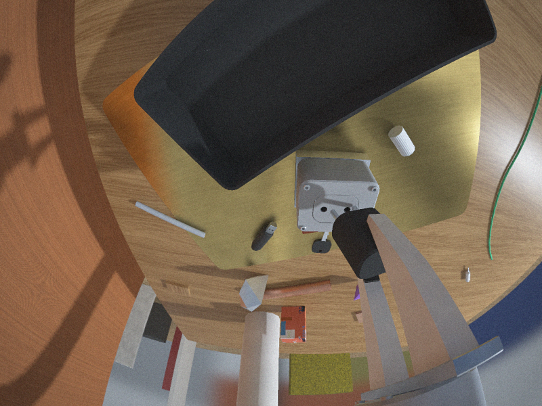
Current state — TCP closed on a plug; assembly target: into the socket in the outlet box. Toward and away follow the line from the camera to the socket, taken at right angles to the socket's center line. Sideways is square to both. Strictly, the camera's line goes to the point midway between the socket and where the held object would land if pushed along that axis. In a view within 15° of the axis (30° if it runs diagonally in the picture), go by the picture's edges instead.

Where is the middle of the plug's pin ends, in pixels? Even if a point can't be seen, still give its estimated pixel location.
[343, 209]

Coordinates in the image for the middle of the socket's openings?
[335, 209]

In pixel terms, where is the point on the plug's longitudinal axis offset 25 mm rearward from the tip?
[359, 228]

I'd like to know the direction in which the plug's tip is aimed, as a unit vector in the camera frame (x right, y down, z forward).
[-0.22, -0.54, 0.81]

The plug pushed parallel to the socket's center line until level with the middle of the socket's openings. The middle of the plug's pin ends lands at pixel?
[342, 205]

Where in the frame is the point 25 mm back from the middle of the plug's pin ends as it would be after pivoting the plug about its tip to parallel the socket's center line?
[349, 232]

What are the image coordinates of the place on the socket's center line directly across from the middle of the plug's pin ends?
[336, 213]

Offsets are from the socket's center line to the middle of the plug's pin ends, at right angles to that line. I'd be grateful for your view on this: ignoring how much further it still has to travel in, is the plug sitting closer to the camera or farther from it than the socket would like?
closer

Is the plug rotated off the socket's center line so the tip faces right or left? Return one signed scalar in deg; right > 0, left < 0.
-17

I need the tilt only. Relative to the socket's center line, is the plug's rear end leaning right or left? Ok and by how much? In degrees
17° right

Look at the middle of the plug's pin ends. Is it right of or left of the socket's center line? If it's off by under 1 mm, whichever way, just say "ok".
right

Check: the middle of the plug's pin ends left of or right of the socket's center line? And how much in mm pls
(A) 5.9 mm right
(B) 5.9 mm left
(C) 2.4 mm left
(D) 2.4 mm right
A

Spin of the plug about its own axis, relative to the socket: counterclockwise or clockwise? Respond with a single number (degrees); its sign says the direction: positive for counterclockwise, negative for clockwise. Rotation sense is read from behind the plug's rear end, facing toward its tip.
1

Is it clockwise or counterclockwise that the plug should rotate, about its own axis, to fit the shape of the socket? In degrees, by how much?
1° clockwise

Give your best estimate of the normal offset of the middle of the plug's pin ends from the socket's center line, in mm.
6.2
